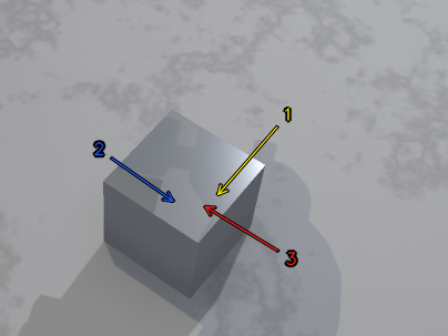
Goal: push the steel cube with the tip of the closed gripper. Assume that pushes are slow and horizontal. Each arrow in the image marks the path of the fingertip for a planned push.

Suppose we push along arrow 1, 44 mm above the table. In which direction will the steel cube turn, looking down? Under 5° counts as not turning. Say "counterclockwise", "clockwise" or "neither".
clockwise
